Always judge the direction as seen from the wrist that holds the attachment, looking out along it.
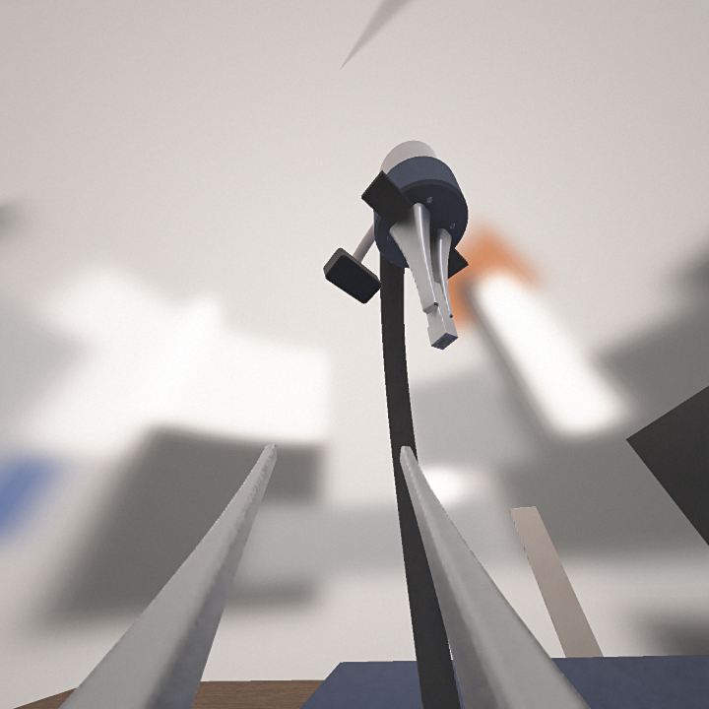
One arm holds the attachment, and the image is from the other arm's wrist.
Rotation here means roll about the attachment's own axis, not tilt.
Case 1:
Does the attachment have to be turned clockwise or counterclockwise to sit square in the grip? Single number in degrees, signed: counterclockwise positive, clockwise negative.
16
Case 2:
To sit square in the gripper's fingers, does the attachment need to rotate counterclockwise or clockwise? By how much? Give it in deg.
counterclockwise, 16 degrees
